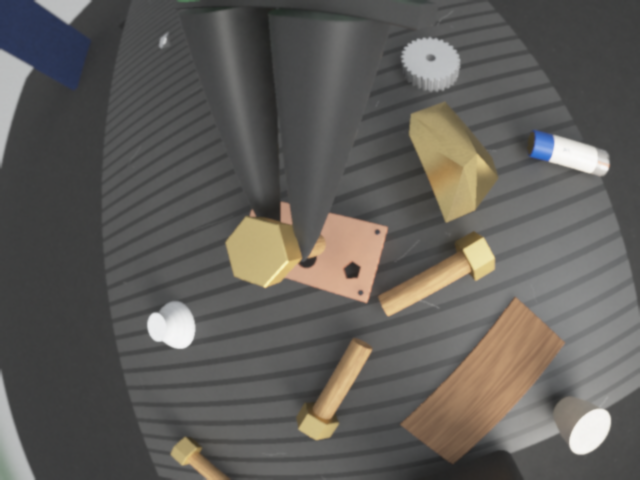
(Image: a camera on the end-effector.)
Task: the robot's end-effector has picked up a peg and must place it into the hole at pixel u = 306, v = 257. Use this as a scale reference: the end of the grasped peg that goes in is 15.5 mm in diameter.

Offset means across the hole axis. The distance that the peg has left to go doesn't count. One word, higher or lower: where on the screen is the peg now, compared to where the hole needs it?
higher

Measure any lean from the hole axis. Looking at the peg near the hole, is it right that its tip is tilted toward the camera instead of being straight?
No

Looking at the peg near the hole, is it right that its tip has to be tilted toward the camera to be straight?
Yes

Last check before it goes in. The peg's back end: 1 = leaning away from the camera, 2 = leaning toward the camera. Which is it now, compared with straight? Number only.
2

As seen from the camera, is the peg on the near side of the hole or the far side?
near

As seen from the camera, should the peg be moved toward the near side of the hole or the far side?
far

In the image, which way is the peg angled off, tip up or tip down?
Tip up

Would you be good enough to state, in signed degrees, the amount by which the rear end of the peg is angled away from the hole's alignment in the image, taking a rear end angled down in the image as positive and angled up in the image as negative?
+9°

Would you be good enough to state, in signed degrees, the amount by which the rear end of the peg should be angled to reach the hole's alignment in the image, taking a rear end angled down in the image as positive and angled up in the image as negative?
-9°
